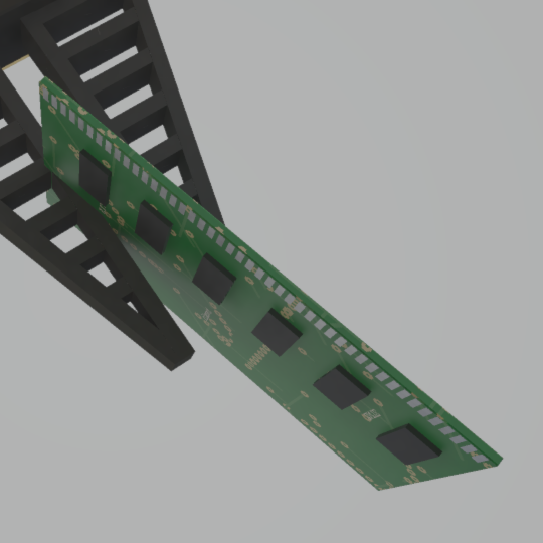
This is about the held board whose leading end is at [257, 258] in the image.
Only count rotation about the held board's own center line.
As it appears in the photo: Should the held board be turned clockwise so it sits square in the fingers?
yes
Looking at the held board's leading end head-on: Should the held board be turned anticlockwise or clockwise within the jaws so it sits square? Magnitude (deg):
clockwise, 15°
